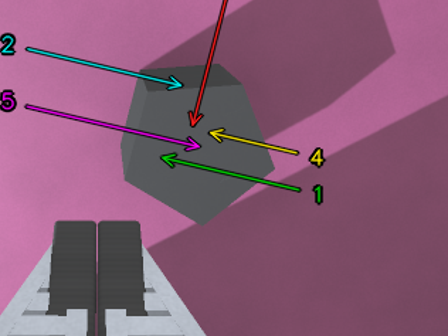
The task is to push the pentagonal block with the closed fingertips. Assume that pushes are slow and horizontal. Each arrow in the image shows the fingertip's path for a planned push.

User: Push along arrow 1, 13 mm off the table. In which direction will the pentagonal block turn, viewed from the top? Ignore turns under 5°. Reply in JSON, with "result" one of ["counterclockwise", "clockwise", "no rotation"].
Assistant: {"result": "clockwise"}

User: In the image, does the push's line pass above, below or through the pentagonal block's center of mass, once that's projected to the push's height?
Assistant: Below it

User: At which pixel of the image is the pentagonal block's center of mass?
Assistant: (189, 134)

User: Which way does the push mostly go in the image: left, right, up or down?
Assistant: left
